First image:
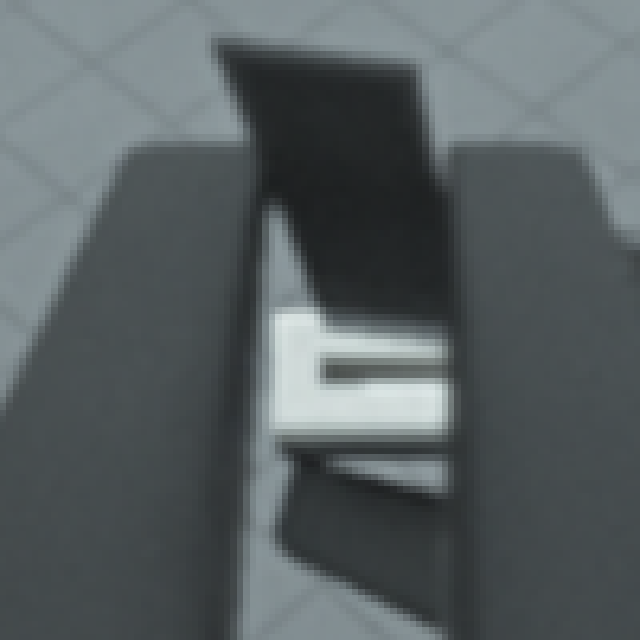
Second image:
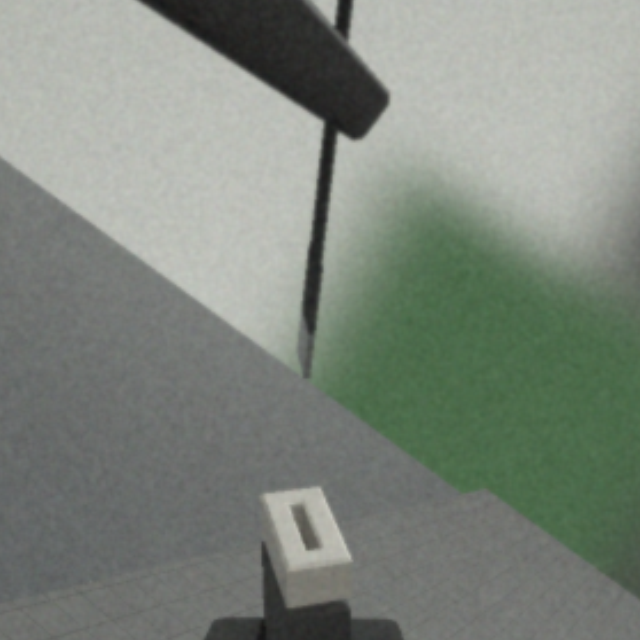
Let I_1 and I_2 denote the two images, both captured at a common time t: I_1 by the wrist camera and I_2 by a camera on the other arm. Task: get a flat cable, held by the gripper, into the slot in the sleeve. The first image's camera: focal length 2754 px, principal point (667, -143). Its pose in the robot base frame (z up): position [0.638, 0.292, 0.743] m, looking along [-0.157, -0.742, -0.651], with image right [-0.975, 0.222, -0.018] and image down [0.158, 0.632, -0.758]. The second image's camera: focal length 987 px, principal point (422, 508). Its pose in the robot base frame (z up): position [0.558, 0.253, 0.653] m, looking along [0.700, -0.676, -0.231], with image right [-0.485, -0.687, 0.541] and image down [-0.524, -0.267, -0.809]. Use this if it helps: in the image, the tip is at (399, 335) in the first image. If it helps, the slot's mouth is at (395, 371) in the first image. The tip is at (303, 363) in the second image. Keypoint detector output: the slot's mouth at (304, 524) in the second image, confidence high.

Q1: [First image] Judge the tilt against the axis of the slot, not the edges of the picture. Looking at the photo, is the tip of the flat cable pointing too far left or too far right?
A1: It's pointing too far right.
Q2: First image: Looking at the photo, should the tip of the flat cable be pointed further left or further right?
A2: It should be pointed further left.
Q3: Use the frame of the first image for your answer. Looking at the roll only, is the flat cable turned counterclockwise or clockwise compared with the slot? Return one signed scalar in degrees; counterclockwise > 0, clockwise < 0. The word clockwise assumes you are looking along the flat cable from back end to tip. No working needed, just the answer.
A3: -8
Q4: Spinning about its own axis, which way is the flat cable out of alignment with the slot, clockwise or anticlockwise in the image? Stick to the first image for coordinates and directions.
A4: It's out clockwise.
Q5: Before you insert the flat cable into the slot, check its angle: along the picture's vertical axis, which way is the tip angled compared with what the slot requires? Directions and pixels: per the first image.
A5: Down
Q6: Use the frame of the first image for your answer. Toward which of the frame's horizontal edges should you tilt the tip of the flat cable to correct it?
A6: Toward the top edge
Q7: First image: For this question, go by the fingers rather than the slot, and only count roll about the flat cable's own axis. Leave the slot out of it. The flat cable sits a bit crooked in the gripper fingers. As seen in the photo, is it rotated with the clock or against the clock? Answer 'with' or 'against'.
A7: with
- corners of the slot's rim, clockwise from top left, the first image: (320, 358), (470, 357), (470, 384), (320, 385)
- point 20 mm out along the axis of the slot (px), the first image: (401, 331)
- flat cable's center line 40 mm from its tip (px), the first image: (316, 63)
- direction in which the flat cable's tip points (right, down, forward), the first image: [-0.01, 0.40, 0.91]
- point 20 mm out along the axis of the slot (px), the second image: (303, 344)
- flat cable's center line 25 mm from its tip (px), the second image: (337, 69)
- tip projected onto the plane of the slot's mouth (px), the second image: (304, 523)
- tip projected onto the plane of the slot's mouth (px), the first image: (394, 371)
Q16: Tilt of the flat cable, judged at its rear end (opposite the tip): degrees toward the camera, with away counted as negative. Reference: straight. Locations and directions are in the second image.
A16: -7°
